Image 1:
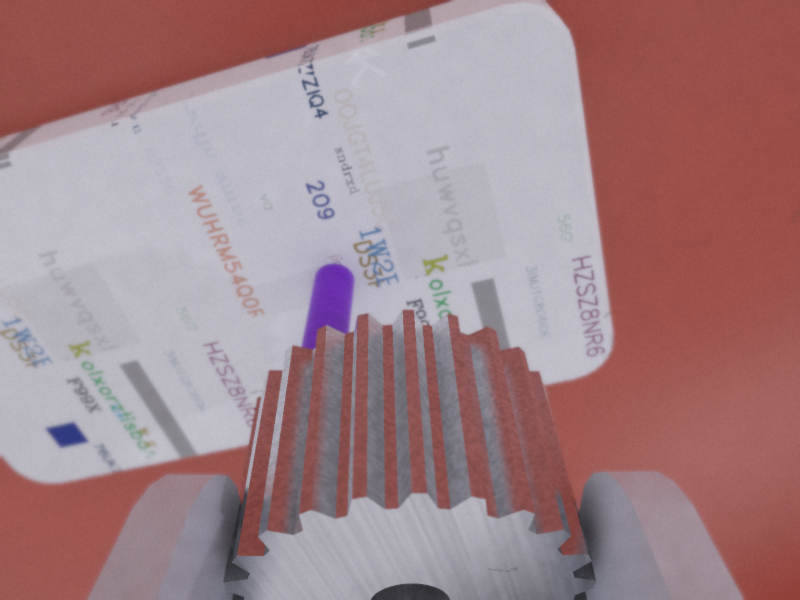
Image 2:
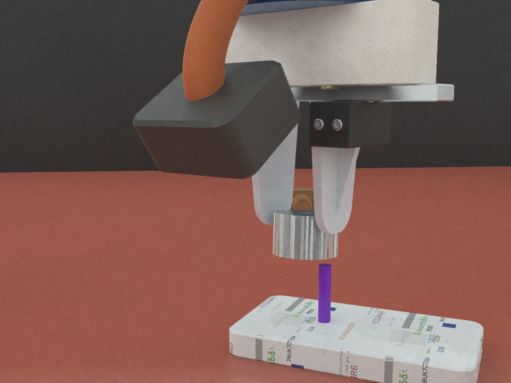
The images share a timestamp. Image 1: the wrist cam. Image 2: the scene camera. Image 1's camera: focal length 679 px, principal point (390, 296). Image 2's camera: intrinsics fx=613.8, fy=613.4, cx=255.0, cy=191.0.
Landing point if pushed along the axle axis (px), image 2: (304, 262)
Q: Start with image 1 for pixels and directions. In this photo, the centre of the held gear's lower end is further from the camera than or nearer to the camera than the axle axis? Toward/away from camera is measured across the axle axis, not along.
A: Nearer
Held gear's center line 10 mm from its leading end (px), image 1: (406, 513)
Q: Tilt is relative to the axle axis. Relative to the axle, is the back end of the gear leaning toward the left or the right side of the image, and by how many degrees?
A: Toward the right side, 2.2 degrees
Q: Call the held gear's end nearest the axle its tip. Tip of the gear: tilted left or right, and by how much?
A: Left by 2.2°
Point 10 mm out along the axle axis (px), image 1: (303, 489)
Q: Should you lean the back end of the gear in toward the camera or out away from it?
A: toward
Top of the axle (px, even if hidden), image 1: (315, 411)
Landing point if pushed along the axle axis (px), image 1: (402, 394)
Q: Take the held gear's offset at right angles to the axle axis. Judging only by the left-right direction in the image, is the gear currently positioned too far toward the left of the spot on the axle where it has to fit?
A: No
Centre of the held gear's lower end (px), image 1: (402, 421)
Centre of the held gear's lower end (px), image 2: (304, 254)
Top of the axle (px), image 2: (325, 265)
